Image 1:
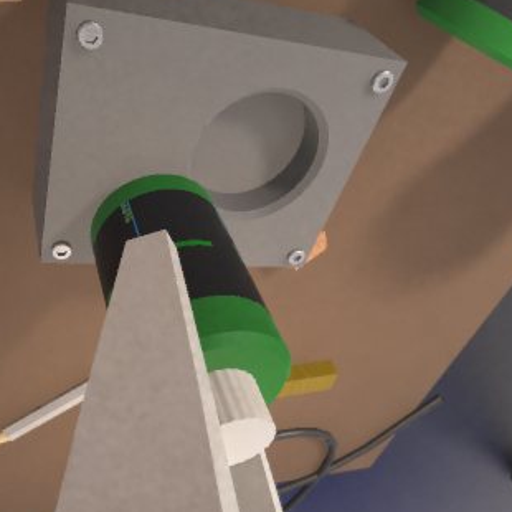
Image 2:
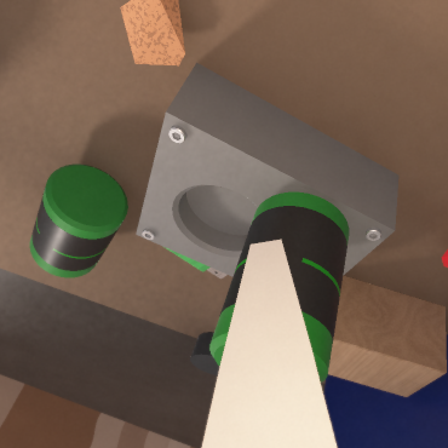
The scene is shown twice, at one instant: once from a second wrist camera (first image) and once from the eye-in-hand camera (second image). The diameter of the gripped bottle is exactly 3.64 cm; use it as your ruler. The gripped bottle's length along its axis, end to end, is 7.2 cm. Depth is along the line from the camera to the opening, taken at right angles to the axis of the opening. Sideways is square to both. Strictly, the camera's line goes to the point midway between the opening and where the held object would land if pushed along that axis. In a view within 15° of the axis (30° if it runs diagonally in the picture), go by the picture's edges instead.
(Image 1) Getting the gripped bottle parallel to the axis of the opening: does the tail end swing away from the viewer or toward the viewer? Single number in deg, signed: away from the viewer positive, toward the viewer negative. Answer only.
0
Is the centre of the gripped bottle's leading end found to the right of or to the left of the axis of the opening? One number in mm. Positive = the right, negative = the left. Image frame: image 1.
-35
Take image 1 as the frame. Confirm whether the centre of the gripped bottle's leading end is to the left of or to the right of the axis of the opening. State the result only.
left
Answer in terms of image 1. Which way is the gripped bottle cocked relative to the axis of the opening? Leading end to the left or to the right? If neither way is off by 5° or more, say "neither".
neither
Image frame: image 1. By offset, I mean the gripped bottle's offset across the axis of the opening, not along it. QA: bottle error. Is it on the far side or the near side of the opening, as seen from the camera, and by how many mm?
Far side, 1 mm
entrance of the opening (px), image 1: [258, 160]
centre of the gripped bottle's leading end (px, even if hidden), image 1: [152, 225]
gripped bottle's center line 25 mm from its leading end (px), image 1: [174, 284]
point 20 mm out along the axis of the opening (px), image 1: [286, 201]
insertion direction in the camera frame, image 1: [-0.25, -0.69, 0.68]
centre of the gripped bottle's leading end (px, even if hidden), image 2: [301, 225]
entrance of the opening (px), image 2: [221, 224]
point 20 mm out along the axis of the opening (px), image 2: [206, 262]
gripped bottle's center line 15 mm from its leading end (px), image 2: [294, 255]
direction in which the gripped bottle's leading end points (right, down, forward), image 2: [0.22, -0.80, 0.55]
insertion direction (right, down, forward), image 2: [0.22, -0.81, 0.55]
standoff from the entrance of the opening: 2 mm
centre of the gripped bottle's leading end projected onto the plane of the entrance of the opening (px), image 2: [302, 221]
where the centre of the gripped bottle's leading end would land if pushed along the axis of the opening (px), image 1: [150, 220]
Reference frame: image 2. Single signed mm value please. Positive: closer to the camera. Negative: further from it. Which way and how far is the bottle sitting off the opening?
17
